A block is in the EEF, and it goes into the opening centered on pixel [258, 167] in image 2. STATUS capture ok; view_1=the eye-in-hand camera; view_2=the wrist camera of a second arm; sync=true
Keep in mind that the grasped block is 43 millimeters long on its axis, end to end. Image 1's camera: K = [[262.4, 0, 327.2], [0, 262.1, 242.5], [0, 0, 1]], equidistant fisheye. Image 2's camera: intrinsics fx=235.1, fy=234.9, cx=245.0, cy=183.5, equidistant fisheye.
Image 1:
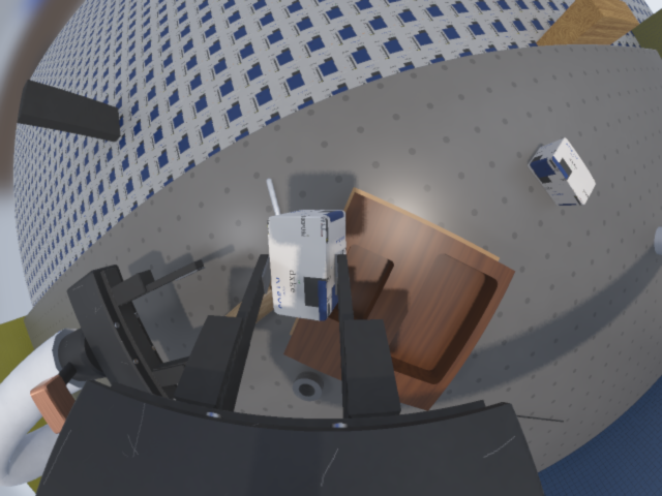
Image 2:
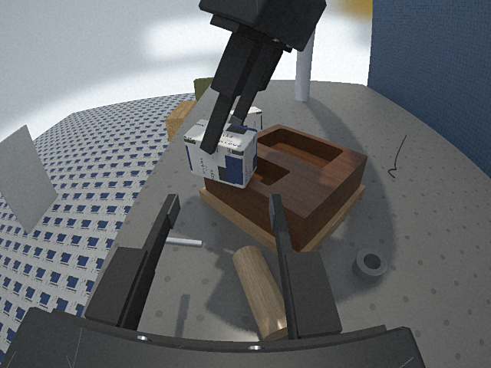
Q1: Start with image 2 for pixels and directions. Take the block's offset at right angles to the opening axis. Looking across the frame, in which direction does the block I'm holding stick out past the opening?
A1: To the left.
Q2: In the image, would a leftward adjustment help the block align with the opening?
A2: No
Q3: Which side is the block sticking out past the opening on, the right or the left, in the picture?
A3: left
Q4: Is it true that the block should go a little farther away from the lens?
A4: Yes
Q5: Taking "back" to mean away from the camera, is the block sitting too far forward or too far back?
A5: too far forward
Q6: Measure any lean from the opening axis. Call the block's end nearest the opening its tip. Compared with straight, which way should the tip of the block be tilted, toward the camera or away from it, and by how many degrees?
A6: Toward the camera, 10°
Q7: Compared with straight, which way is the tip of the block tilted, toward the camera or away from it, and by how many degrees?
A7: Away from the camera, 10°
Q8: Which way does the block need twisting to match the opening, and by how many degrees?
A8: Clockwise, 23°
